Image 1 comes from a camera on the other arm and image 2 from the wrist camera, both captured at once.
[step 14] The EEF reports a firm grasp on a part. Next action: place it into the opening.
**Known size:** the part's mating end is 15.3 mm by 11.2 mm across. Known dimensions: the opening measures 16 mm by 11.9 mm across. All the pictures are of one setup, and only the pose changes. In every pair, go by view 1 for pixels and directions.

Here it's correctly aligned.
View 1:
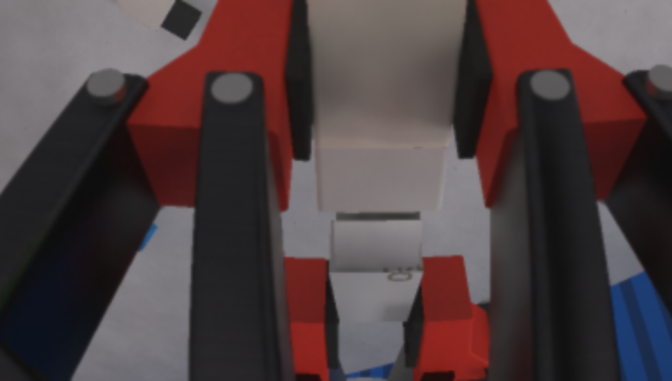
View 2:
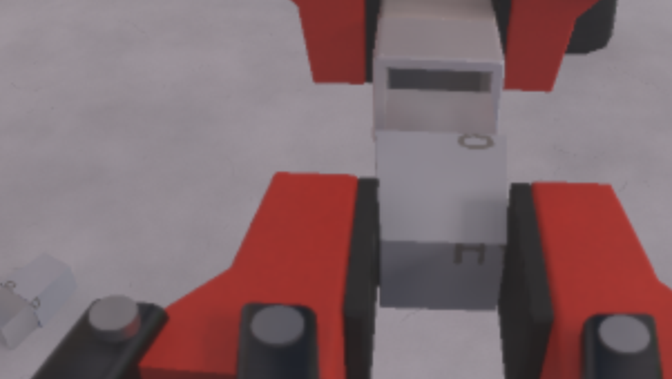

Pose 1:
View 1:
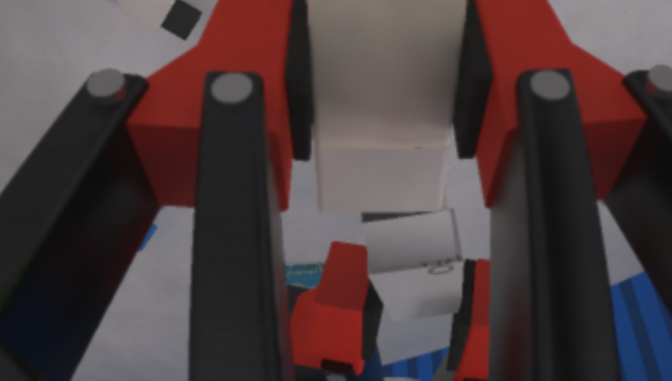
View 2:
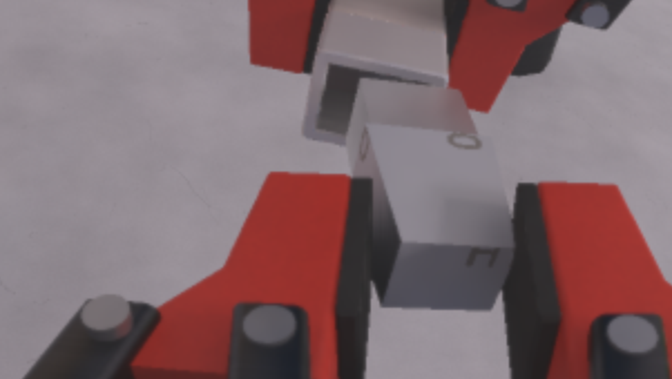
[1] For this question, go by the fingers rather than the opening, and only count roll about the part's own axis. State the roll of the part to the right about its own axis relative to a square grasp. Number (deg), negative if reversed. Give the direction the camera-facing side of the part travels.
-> +12
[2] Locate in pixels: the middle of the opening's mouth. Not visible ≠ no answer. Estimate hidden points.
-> (378, 179)

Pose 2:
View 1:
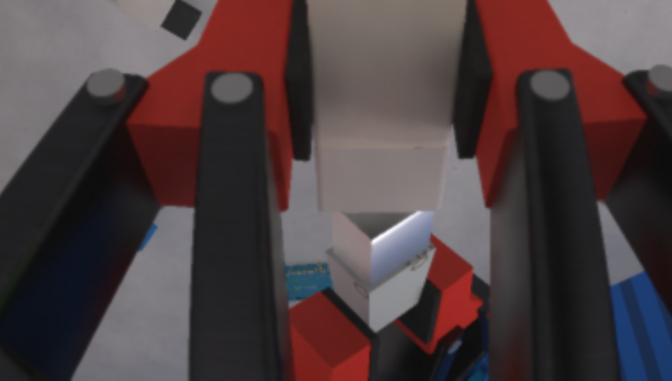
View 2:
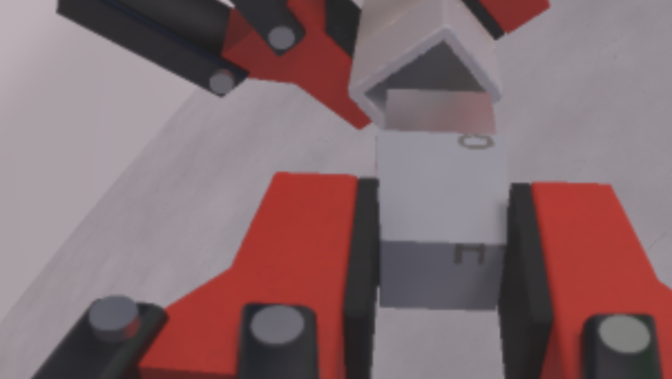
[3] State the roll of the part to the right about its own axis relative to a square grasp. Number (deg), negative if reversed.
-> 0
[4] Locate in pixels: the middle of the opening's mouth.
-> (378, 179)

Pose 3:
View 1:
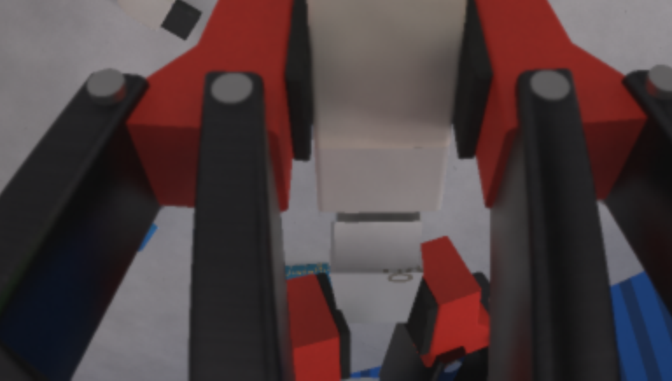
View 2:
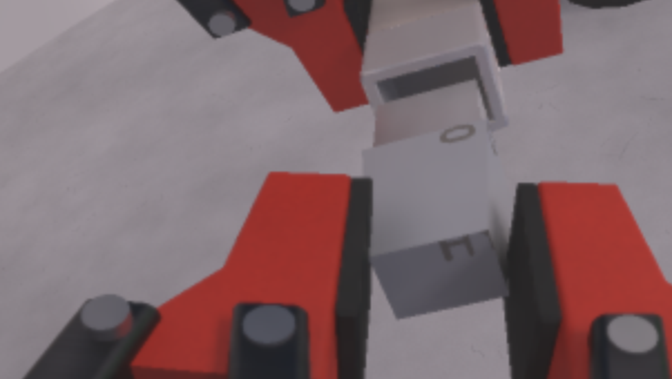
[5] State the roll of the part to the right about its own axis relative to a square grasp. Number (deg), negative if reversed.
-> -19
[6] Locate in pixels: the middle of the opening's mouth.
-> (378, 179)
